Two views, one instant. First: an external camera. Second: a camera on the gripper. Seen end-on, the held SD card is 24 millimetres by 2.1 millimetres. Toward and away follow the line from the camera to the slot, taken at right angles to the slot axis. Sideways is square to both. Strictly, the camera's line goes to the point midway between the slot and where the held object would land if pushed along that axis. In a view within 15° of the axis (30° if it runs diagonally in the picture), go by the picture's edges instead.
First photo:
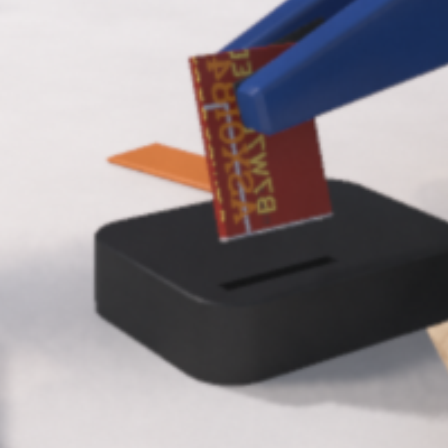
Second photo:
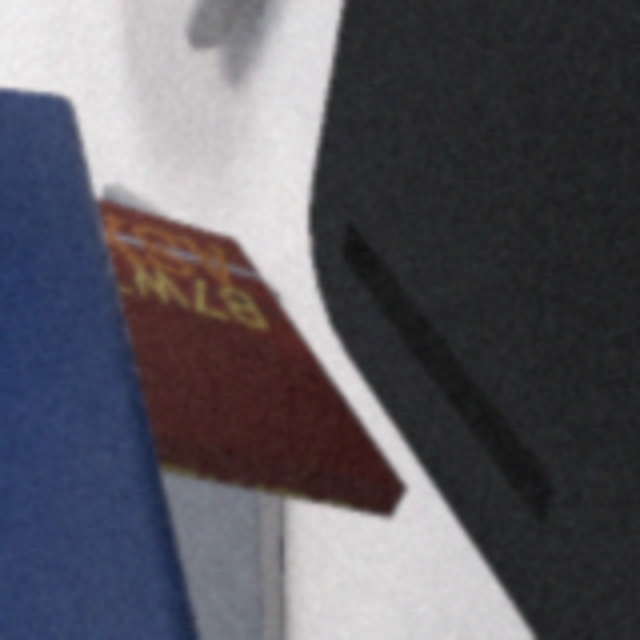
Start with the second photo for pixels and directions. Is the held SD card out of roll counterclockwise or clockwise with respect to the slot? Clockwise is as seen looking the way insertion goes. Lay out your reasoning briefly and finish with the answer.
Across its leading end, its midline runs from (299, 374) to (313, 346)
Matched to the slot, that would run from (299, 374) to (313, 347)
So it's rolled about 2° counterclockwise
So: Counterclockwise

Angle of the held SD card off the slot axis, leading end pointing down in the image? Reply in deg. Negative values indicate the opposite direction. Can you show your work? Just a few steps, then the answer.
Leading end at (306, 360)
10 mm back along its center line: (184, 329)
If it were straight, that would be at (168, 376)
The difference has a component of 44.1 px up in the image
At about 17.62 px/mm, that's 44.1 / 17.62 = 2.5 mm
Its rear end leans asin(2.5 / 10) = 14° that way, so its leading end points down in the image
So: 14

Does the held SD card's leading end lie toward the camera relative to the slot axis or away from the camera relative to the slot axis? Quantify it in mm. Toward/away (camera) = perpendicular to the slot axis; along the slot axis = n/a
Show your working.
The second photo: leading end at (306, 360), slot at (432, 353)
The first photo: leading end at (278, 228), slot at (279, 272)
Let g be the gap along the axis, d the offset away from the second photo's camera, and s the offset downward in the second photo
s ≈ -0.4 mm
In the second photo it looks 8.3 mm out along the axis: 0.86 g + 0.51 d = 8.3
In the first photo it looks 7.9 mm out along the axis: 0.92 g - 0.38 d - 0.06 s = 7.9
Solving: g = 9.0 mm, d = 1.1 mm
So: Away, 1.1 mm

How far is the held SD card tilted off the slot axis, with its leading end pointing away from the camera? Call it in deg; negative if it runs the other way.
14
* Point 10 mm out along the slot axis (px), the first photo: (281, 220)
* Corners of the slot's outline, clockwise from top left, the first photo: (217, 284), (327, 255), (339, 261), (228, 291)
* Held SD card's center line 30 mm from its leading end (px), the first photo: (248, 60)
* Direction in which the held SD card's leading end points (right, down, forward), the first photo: [0.17, 0.98, 0.05]
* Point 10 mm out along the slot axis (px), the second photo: (301, 368)
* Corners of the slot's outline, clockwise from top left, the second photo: (348, 218), (554, 483), (544, 530), (341, 256)
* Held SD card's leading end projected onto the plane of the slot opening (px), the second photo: (422, 347)
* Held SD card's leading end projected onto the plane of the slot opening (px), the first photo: (276, 274)

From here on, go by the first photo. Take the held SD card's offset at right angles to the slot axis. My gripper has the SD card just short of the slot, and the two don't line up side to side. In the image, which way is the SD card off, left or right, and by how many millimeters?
Left, 0.6 mm

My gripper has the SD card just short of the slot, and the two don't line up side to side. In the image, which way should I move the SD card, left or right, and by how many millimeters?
Right, 0.6 mm
